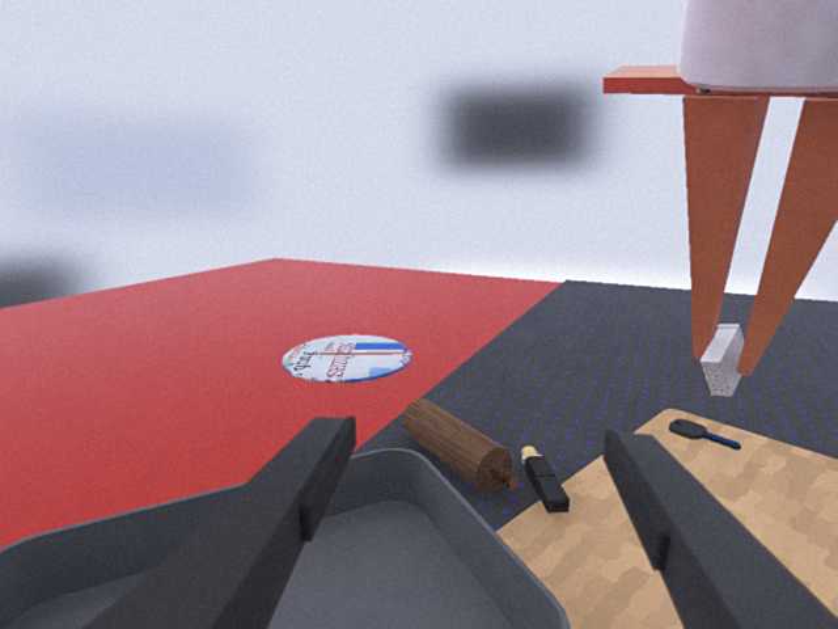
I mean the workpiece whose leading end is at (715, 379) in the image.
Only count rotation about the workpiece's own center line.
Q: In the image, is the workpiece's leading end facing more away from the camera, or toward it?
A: toward
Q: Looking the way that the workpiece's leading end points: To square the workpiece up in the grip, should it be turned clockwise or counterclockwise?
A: counterclockwise
